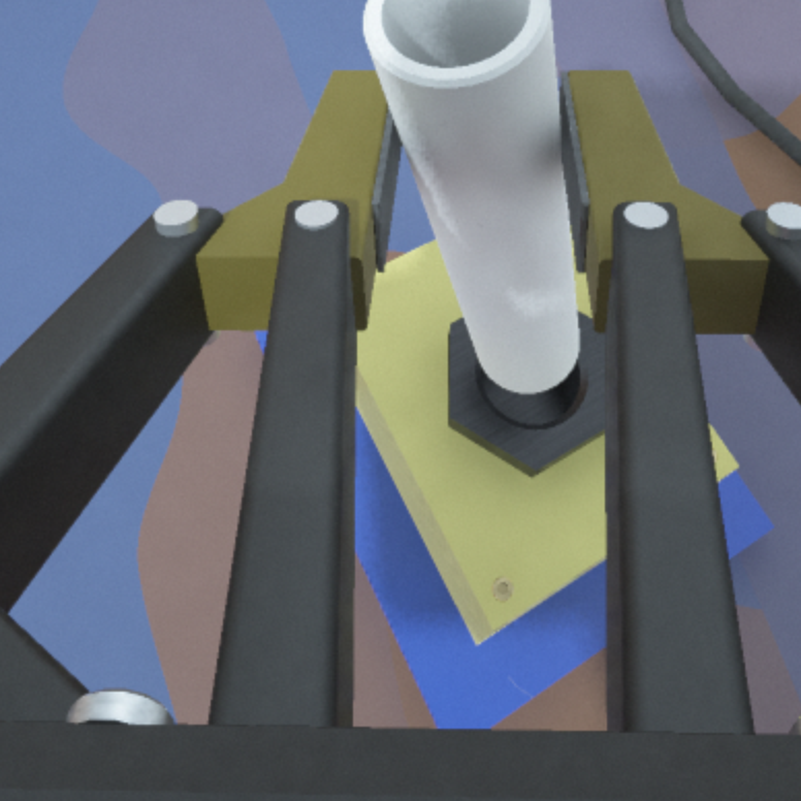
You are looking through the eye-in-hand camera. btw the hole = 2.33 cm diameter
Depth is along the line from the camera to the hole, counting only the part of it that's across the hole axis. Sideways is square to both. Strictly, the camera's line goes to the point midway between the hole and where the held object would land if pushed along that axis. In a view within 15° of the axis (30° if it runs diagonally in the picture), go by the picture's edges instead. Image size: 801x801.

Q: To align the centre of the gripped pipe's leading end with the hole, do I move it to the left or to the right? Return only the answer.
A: Right
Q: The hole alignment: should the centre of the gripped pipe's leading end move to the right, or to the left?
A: Right
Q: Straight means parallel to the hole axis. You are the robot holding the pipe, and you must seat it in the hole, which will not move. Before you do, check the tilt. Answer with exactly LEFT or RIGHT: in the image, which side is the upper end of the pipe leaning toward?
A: LEFT
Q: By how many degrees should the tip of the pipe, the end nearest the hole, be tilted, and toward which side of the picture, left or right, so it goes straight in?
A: 11° to the left
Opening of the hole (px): (532, 371)
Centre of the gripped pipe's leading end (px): (527, 341)
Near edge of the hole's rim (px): (513, 417)
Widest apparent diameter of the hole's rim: 103 px
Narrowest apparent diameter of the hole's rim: 95 px
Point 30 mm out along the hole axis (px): (552, 323)
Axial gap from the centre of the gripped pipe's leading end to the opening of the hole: 18.1 mm
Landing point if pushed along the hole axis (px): (517, 368)
